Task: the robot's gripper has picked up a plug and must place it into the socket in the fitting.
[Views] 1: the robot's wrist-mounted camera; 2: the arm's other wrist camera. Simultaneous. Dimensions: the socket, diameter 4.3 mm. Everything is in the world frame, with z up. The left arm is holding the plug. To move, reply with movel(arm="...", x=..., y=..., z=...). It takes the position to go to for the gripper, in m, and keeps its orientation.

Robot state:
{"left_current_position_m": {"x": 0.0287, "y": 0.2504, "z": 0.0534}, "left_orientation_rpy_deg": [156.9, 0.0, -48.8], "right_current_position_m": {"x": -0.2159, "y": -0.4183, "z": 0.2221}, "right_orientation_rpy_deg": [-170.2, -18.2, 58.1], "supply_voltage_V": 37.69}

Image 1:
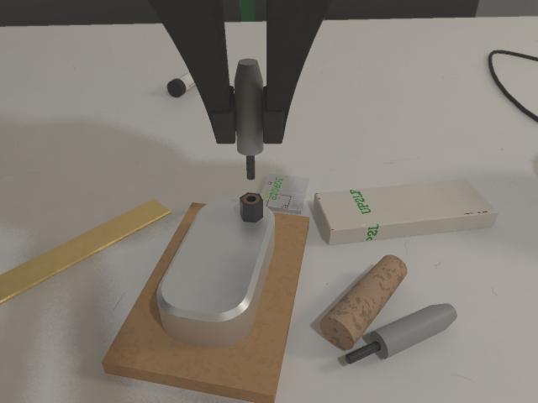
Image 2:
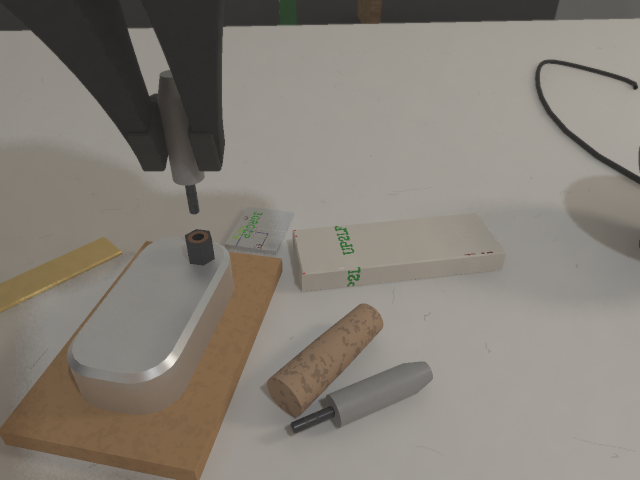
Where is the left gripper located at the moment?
{"x": 0.0287, "y": 0.2504, "z": 0.0534}
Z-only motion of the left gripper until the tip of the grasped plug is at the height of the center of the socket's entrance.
movel(arm="left", x=0.0287, y=0.2504, z=0.0432)
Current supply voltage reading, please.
37.69 V
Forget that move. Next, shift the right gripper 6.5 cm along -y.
movel(arm="right", x=-0.2159, y=-0.4833, z=0.2221)
